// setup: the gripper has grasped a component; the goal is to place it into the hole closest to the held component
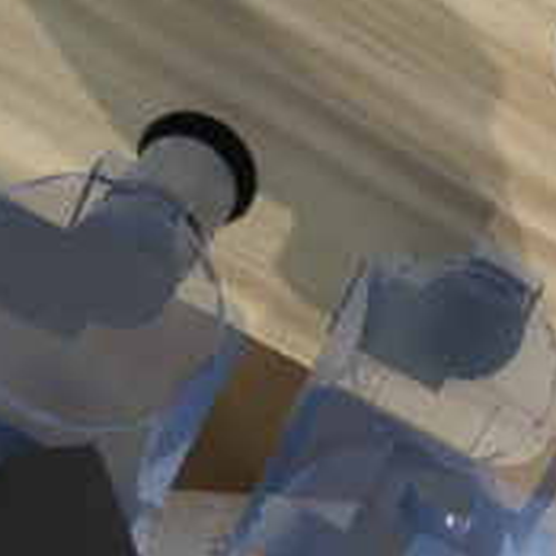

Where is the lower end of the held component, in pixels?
[187, 182]
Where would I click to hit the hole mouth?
[197, 170]
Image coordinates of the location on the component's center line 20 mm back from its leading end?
[116, 272]
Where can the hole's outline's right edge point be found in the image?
[251, 169]
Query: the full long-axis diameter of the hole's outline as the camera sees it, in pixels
119
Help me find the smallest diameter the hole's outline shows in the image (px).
96
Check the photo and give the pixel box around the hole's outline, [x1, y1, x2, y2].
[142, 115, 252, 222]
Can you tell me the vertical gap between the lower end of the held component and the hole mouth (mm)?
3.2
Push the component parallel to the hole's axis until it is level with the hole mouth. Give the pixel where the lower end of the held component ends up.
[197, 170]
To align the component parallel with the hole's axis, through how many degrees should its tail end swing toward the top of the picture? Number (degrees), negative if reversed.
0
